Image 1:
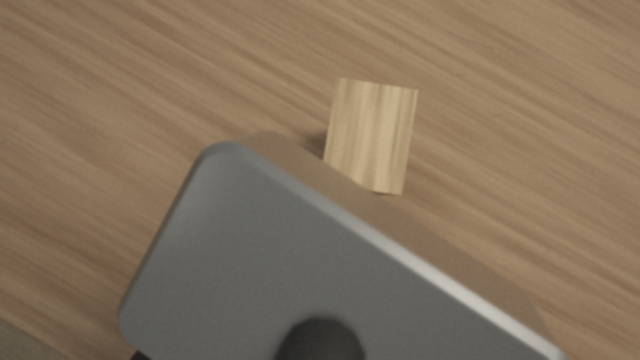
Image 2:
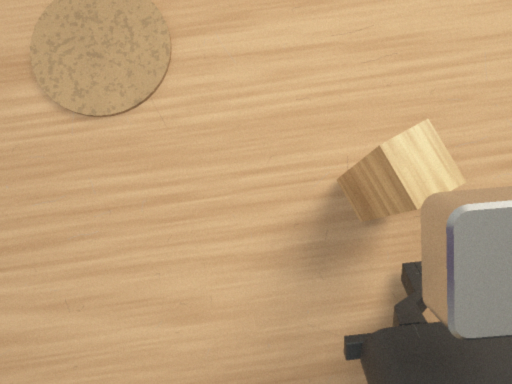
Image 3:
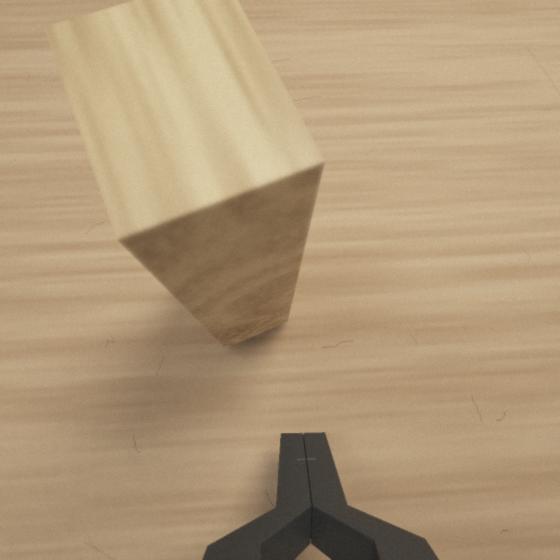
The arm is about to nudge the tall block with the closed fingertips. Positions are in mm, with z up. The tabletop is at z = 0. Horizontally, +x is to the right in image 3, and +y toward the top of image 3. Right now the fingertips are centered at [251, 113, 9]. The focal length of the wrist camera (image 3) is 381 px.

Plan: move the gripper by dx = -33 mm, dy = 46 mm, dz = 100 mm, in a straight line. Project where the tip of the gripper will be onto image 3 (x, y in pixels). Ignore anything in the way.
[50, 101]

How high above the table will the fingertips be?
110 mm

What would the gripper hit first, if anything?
The tall block

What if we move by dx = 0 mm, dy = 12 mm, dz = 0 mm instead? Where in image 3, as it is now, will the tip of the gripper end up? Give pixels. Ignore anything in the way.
[302, 410]
